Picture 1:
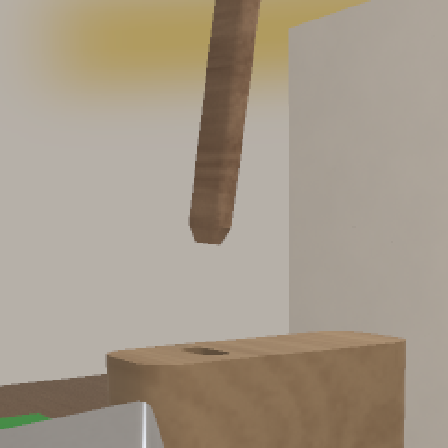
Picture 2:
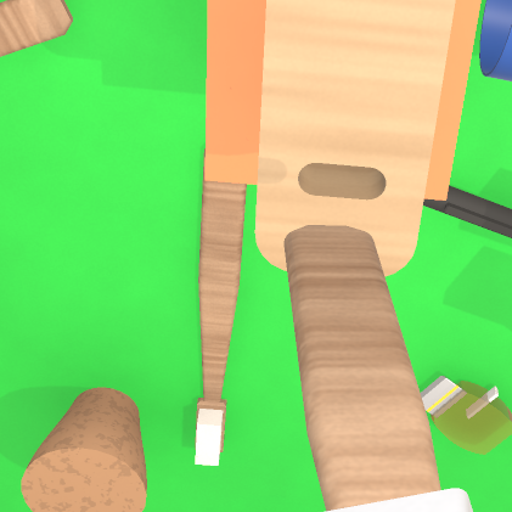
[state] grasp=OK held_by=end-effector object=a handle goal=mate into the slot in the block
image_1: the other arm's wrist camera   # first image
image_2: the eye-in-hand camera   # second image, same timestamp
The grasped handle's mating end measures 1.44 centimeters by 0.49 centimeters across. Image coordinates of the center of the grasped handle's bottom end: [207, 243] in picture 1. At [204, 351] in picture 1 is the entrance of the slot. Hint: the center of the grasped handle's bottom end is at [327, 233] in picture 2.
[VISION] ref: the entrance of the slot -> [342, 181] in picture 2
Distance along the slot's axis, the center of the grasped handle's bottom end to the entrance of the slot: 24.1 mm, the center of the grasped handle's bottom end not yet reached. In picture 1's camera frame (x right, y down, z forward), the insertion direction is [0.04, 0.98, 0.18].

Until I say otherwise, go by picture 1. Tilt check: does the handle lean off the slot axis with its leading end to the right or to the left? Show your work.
Leading end at [207, 243]
50 mm back along its center line: [236, 9]
If it were straight, that would be at [202, 10]
The difference has a component of 33.2 px to the right
At about 4.63 px/mm, that's 33.2 / 4.63 = 7.2 mm
Its rear end leans asin(7.2 / 50) = 8° that way, so its leading end points to the left
Answer: Left

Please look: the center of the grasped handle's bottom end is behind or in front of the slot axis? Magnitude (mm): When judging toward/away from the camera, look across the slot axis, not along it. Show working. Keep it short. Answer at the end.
Picture 1: leading end at [207, 243], slot at [204, 351]
Picture 2: leading end at [327, 233], slot at [342, 181]
Let g be the gap along the axis, d the offset away from picture 1's camera, and s the offset to the right in picture 1
s ≈ 1.2 mm
In picture 1 it looks 24.5 mm out along the axis: 0.99 g + 0.13 d = 24.5
In picture 2 it looks -2.6 mm across the axis (right is positive): -0.82 d + 0.58 s = -2.6
Solving: g = 24.2 mm, d = 4.0 mm
Answer: Behind, 4.0 mm

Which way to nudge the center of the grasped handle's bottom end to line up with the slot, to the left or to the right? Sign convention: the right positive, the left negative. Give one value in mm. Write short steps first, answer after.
Leading end at [207, 243], slot at [204, 351]
Gap along the axis ≈ 24.1 mm
Pushed straight in, it lands at [209, 348]
Its miss has a component of 5.4 px to the right
Scale that way ≈ 4.36 px/mm
Offset = 5.4 / 4.36 = 1.2 mm
Answer: -1.2

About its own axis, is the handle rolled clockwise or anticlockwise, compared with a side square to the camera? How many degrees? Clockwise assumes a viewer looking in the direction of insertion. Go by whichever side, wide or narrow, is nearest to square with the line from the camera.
Anticlockwise, 31°

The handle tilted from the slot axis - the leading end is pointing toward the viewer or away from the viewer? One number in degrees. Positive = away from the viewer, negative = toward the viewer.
+1

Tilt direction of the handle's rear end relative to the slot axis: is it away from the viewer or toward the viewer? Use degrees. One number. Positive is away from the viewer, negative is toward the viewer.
-1
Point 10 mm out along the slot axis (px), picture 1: [203, 307]
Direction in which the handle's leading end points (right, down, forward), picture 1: [-0.10, 0.97, 0.20]
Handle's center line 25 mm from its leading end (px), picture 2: [342, 306]
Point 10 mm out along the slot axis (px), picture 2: [342, 208]
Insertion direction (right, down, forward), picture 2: [-0.04, -0.60, 0.80]
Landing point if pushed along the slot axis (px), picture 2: [327, 165]
